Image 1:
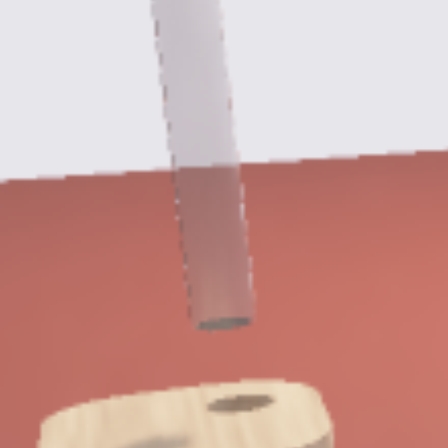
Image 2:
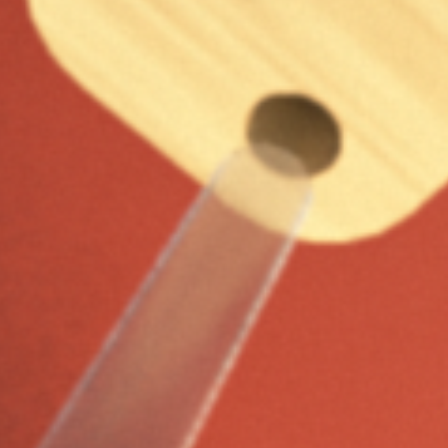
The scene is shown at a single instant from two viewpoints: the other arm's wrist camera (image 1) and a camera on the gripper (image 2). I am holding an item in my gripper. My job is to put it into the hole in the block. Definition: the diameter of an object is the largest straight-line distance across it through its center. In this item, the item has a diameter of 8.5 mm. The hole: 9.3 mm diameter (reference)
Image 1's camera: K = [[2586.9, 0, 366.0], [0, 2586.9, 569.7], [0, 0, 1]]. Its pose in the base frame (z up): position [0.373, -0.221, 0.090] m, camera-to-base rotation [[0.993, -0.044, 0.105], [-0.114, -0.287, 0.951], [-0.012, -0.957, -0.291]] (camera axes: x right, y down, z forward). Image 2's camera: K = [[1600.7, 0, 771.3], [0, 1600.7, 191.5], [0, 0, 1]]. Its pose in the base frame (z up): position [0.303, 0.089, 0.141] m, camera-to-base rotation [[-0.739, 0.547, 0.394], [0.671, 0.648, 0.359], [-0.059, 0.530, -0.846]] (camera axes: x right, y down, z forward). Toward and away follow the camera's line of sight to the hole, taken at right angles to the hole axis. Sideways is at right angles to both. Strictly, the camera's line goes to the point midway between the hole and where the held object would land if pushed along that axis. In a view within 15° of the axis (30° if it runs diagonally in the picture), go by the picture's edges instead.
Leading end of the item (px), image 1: (224, 324)
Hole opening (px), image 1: (240, 403)
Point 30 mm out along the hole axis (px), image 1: (213, 175)
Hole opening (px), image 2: (293, 135)
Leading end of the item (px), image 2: (266, 183)
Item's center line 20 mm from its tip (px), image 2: (197, 305)
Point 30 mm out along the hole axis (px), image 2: (196, 307)
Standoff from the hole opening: 11 mm
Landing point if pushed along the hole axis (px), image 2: (297, 129)
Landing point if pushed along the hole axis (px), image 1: (233, 404)
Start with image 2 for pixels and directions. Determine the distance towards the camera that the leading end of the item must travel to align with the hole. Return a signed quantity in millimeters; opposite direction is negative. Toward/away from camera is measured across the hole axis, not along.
-1
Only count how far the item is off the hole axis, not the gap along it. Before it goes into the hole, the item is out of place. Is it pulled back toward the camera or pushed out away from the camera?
Pulled back
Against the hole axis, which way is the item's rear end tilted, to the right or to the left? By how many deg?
0°
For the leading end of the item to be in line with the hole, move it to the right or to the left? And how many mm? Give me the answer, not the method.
0 mm
